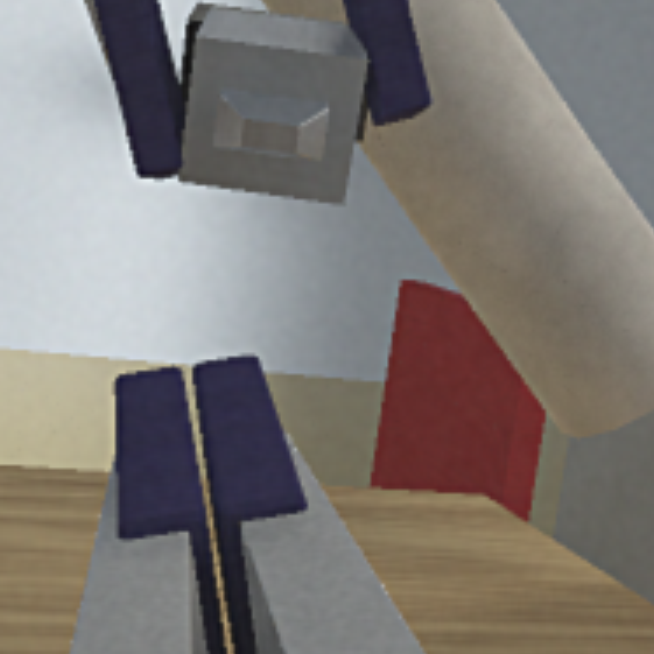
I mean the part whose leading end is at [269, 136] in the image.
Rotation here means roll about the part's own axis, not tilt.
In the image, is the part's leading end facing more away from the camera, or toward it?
Toward
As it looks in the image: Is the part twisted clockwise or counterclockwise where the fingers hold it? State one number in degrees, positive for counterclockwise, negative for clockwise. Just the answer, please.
-22
